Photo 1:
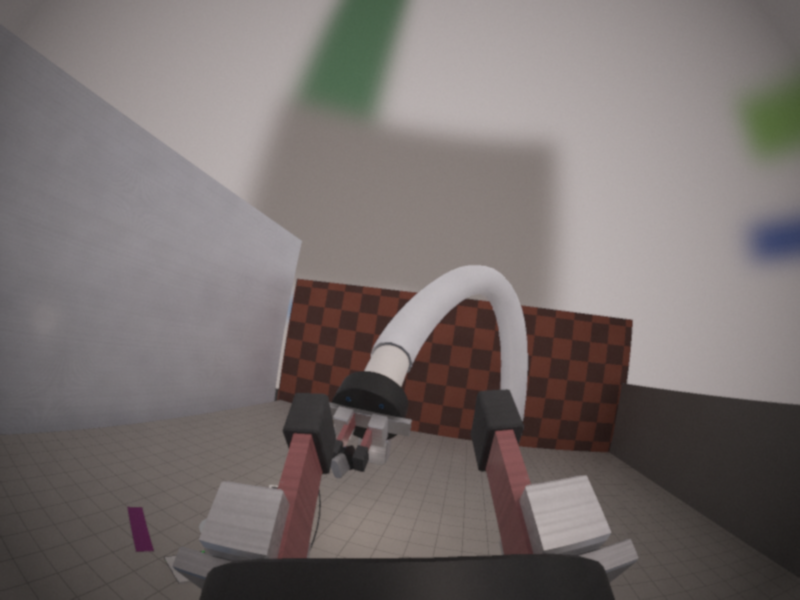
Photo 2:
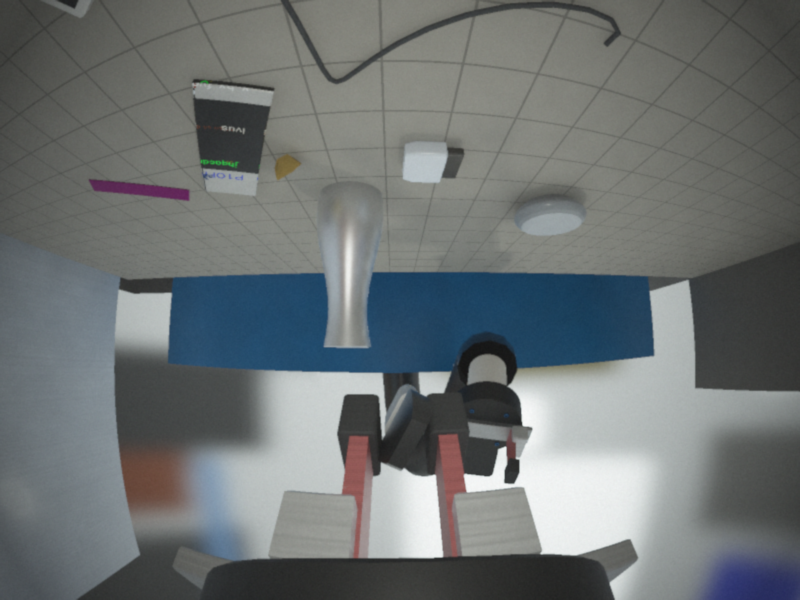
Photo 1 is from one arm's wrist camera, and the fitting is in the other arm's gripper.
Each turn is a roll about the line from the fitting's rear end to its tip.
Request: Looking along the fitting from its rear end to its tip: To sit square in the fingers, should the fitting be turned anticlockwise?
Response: Yes
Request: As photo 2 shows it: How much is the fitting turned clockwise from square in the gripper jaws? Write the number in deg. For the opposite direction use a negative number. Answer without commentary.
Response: +28
